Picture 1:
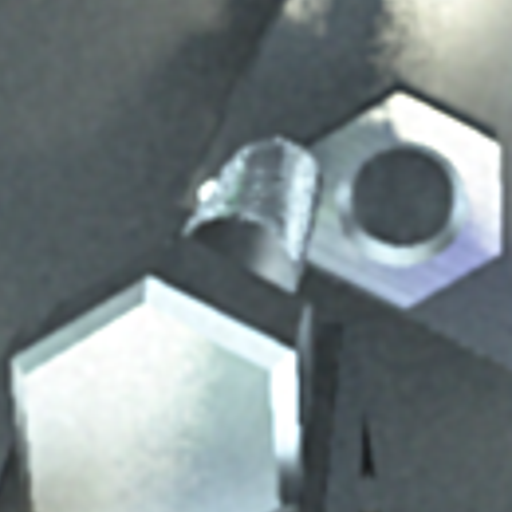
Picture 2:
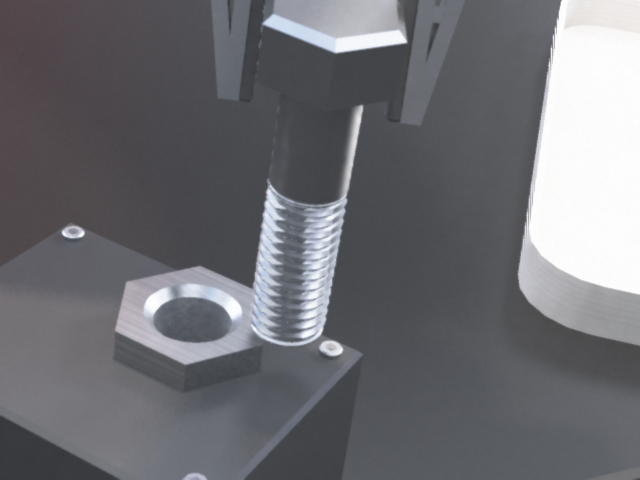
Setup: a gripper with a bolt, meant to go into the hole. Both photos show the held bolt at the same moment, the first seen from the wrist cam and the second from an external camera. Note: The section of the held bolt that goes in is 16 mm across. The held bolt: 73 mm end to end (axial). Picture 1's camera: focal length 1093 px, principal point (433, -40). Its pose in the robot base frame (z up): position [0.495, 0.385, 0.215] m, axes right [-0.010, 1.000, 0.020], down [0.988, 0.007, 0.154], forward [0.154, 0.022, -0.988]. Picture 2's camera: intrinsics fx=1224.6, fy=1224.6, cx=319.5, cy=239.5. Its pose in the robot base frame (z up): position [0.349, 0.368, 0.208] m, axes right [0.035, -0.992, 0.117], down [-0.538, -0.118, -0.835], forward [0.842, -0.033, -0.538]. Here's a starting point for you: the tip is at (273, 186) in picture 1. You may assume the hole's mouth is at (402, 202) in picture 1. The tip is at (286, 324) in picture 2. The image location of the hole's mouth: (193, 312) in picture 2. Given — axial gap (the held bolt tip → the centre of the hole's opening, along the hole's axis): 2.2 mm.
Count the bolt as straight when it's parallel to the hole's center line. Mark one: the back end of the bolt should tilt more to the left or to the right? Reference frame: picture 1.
right
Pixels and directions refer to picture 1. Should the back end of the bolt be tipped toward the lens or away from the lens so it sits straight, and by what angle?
Away from the lens, 2.8°
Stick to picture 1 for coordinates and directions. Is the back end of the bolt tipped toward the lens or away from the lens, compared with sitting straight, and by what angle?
Toward the lens, 2.8°
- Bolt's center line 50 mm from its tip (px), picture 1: (206, 328)
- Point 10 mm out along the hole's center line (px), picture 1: (401, 227)
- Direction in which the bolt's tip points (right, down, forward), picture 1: [0.00, -0.10, 0.99]
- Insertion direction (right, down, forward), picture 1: [-0.02, -0.15, 0.99]
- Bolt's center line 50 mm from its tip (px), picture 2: (318, 119)
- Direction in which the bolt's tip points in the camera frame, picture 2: [-0.14, 0.80, 0.58]
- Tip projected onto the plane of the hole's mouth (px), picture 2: (285, 332)
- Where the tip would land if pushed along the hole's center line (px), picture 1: (275, 181)
